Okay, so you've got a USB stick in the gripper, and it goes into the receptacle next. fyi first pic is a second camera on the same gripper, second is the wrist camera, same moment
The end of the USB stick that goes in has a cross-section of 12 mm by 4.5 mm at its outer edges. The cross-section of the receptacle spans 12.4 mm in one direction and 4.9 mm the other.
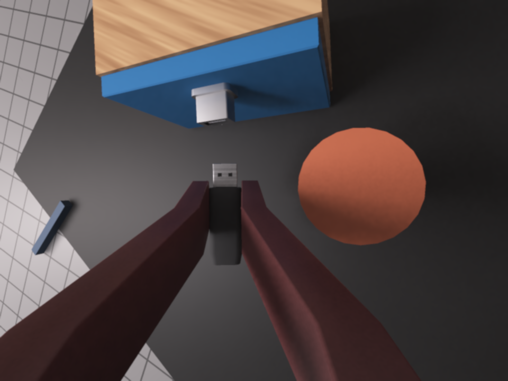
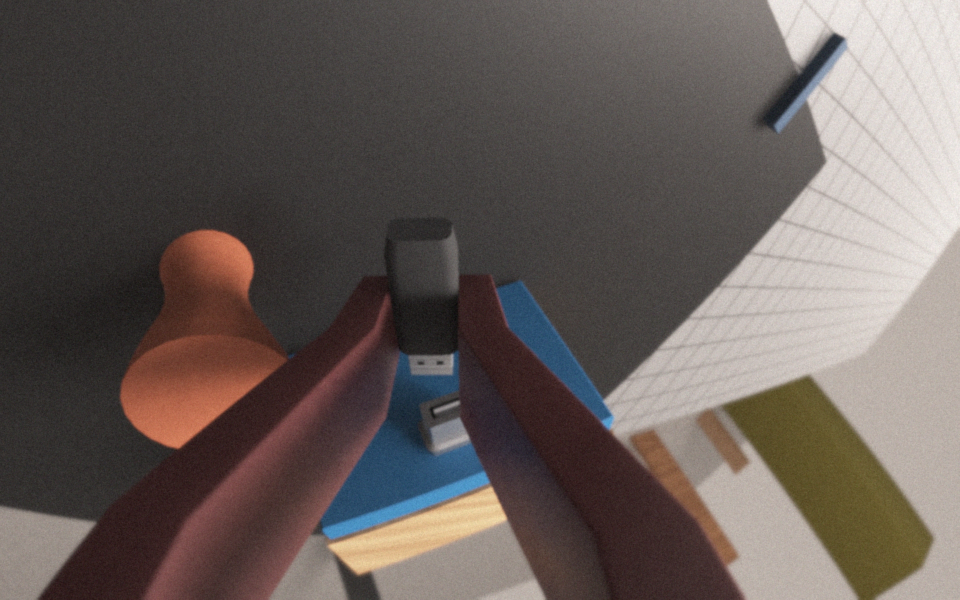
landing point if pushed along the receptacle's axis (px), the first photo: (223, 122)
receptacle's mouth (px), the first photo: (216, 122)
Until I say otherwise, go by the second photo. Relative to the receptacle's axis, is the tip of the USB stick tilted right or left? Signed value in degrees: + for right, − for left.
-2
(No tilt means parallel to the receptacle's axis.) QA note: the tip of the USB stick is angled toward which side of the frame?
Left
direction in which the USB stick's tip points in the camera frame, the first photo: [-0.01, -1.00, -0.01]
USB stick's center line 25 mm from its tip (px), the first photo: (225, 212)
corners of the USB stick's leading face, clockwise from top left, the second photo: (411, 362), (452, 362), (452, 374), (410, 375)
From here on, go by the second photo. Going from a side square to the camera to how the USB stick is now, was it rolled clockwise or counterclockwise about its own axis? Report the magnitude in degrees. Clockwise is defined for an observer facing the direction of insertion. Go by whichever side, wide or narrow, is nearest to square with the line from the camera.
6° clockwise
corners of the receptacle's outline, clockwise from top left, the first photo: (203, 123), (225, 119), (229, 122), (208, 125)
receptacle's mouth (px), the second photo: (449, 407)
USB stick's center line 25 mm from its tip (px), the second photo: (426, 309)
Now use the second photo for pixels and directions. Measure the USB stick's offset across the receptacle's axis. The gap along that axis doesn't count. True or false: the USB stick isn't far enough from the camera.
False
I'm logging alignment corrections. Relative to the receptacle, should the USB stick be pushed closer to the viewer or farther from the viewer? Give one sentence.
It should be pushed closer to the viewer.
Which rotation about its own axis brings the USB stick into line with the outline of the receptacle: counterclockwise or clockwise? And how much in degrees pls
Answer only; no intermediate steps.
22° counterclockwise
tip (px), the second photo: (431, 368)
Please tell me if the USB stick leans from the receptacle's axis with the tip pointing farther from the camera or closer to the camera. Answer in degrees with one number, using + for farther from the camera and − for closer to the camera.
0
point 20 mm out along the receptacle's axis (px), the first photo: (218, 162)
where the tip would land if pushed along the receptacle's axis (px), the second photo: (438, 406)
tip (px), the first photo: (225, 163)
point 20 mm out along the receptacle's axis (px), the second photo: (444, 371)
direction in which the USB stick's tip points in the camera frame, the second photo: [-0.01, 0.70, 0.71]
